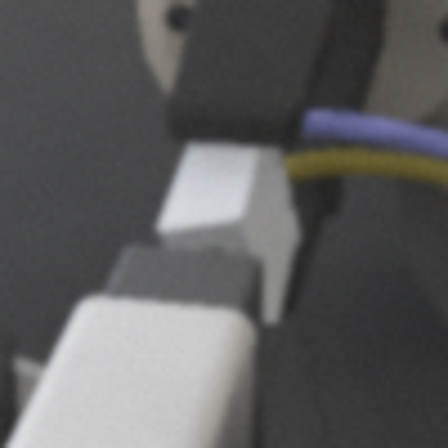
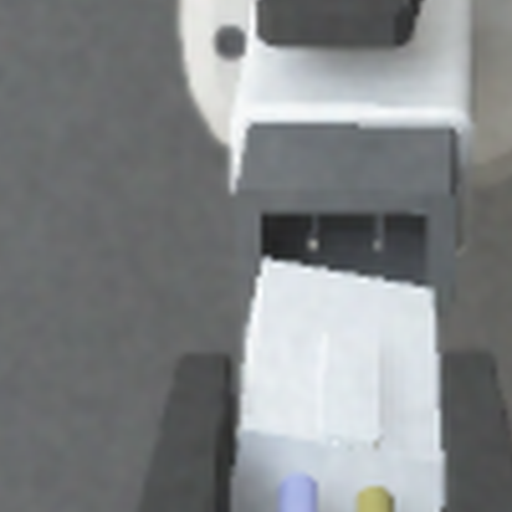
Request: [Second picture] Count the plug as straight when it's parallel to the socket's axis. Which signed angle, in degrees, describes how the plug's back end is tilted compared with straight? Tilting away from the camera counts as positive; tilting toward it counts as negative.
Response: -4°
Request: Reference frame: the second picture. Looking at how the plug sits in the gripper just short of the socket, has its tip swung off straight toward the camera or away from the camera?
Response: Its tip has swung 4° away from the camera.
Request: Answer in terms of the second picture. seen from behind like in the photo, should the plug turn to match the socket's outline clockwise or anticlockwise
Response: anticlockwise
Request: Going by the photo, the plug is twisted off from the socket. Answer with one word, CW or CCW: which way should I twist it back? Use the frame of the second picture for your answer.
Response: CCW
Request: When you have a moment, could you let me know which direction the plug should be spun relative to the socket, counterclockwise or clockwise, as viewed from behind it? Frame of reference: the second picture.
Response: Counterclockwise
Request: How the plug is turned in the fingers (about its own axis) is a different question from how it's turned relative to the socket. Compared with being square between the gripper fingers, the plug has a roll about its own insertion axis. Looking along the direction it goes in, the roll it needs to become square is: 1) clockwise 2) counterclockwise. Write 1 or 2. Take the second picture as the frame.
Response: 2
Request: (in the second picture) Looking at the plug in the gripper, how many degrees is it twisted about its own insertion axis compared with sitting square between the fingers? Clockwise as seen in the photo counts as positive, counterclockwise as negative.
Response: 13°
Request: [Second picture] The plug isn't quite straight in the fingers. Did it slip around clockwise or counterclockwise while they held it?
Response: It slipped around clockwise, 13 degrees.
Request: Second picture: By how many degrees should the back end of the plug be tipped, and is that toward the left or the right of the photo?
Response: 3°, toward the left.
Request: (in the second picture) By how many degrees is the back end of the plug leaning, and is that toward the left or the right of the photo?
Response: 3°, toward the right.
